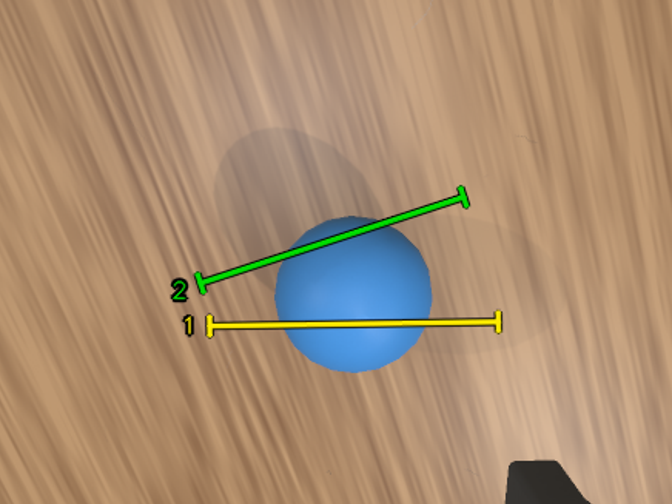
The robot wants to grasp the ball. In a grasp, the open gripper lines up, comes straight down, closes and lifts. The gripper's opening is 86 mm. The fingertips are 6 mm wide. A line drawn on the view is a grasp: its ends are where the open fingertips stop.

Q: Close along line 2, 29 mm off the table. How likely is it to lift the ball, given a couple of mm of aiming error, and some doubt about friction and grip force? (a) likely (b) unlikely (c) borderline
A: b
